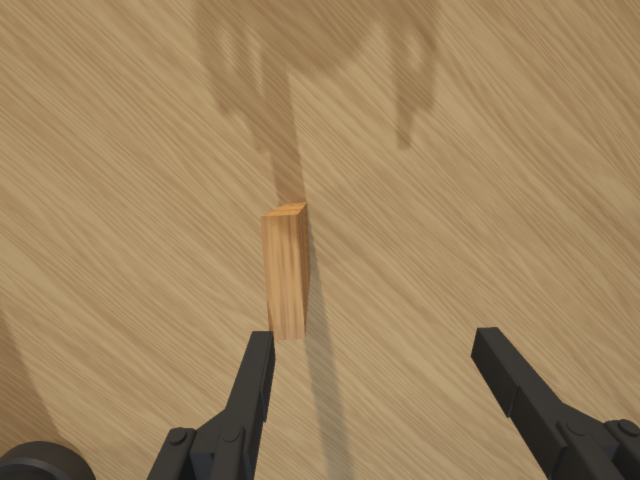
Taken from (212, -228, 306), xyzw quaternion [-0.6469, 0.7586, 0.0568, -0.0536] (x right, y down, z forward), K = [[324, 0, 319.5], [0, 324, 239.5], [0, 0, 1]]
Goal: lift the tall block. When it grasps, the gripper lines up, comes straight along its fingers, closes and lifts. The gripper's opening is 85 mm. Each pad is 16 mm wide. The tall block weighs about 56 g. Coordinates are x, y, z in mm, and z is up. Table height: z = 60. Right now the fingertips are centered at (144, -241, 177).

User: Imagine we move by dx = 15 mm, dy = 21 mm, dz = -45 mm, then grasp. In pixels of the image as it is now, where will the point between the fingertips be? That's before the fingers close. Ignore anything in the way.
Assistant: (320, 286)

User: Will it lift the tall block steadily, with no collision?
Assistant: Yes

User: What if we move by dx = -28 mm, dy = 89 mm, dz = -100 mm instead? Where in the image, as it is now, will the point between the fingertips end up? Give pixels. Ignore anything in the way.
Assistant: (238, 333)

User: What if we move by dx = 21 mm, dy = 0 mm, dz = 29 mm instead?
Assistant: (381, 327)

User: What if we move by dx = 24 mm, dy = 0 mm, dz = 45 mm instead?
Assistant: (390, 340)

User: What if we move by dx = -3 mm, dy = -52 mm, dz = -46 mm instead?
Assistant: (452, 296)

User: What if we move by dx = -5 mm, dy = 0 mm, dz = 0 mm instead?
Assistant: (375, 354)

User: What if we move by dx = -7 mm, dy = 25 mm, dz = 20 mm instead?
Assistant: (318, 396)

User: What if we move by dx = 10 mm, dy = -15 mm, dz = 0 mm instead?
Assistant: (406, 316)
